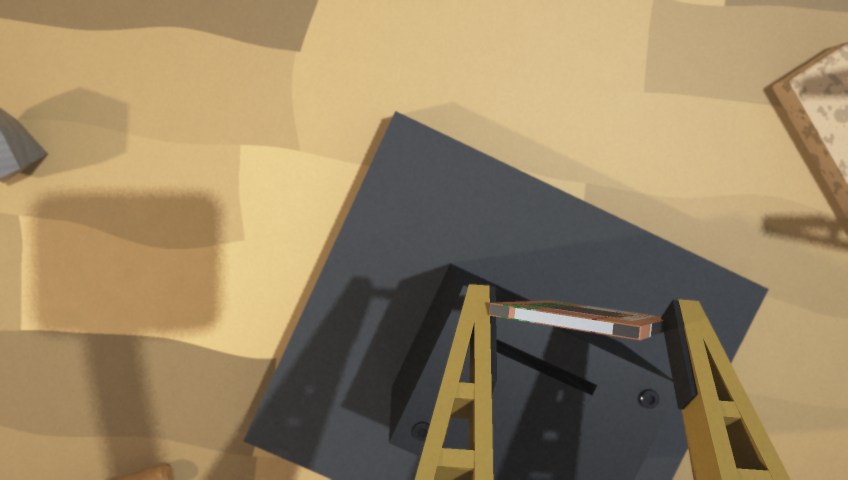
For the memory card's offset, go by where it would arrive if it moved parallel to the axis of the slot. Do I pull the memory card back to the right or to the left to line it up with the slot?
left

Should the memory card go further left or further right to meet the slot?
left

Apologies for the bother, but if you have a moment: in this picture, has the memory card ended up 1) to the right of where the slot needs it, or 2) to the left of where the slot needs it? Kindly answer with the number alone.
1

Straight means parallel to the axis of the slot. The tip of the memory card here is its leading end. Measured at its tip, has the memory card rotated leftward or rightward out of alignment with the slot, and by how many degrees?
Rightward, 30°

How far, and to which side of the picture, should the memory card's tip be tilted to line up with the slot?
30° to the left

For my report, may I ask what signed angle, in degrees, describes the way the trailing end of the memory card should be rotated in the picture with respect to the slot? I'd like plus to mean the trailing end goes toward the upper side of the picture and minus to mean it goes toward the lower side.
-8°

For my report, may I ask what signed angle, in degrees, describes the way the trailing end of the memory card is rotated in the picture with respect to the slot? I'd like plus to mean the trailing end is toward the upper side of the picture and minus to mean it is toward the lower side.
+8°

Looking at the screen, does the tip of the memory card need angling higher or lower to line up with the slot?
Higher

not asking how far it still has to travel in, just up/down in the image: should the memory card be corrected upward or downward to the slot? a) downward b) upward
a

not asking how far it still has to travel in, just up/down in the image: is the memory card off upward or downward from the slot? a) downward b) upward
b

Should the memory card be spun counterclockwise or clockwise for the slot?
Clockwise

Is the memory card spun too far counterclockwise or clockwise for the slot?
Counterclockwise
